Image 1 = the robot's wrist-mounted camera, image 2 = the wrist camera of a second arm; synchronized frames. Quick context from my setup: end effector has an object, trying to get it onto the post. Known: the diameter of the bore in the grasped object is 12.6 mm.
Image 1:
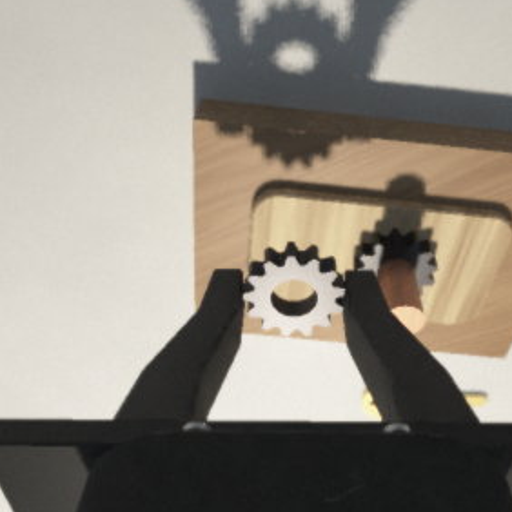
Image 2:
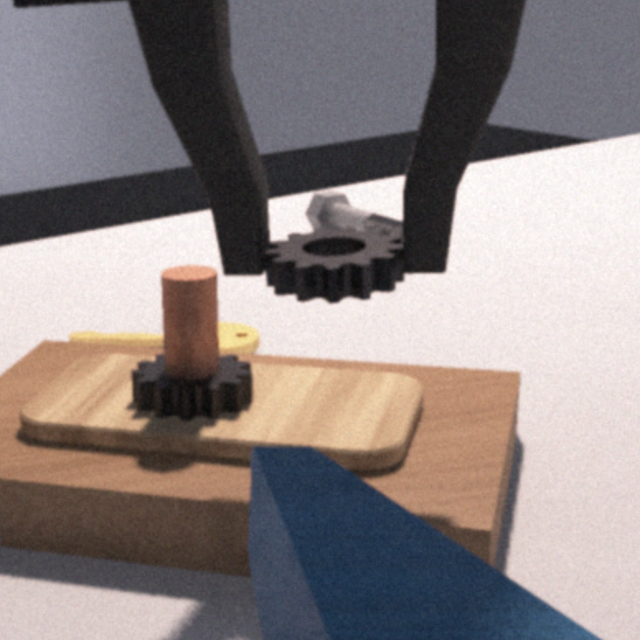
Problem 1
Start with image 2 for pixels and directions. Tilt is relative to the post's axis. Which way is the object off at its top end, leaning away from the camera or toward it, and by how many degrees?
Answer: Toward the camera, 3°

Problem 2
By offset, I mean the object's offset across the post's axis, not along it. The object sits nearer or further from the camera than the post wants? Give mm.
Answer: Nearer, 21.6 mm.

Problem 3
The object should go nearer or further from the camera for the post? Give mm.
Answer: Further, 21.6 mm.

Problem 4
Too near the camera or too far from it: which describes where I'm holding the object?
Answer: Too near the camera.

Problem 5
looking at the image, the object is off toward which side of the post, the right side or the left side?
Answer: the right side

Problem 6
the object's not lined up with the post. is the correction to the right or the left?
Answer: to the left

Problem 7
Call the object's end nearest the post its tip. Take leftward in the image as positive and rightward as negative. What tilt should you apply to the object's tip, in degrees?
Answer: 2°

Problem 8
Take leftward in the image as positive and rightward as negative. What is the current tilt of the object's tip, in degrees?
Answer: -2°

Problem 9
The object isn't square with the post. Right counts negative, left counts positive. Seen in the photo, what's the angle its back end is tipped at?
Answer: 2°
